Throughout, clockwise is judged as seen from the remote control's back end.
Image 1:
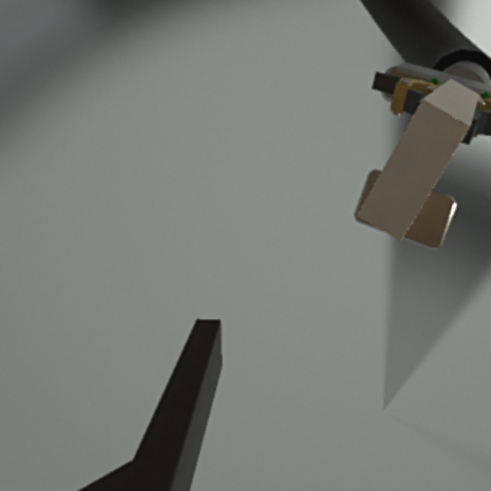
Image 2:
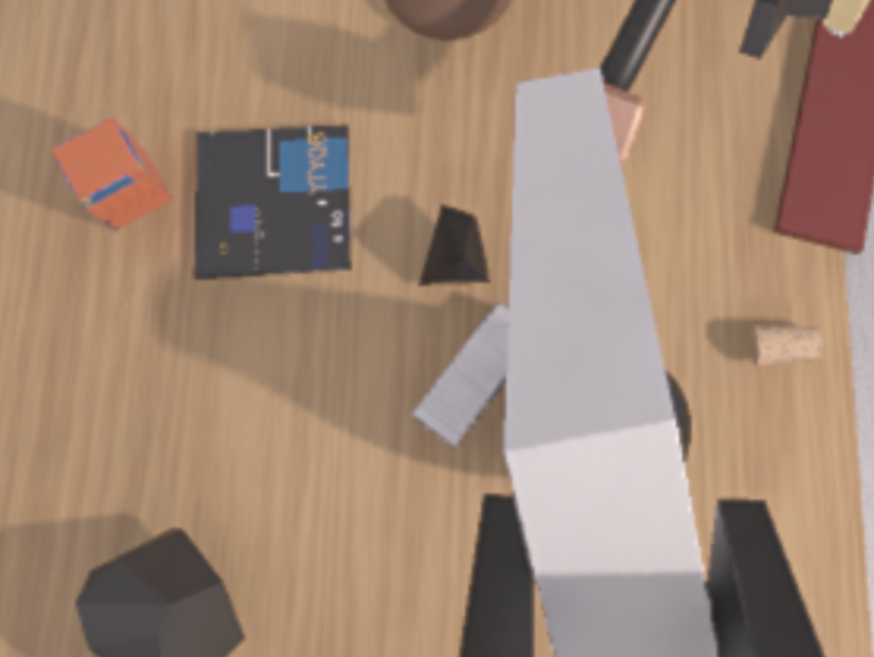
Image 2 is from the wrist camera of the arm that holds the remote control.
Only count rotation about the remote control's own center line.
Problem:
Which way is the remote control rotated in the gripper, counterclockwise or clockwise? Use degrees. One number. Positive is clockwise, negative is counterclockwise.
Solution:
-14
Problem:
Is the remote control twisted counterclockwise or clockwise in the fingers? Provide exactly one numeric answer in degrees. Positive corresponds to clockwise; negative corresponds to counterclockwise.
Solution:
-14
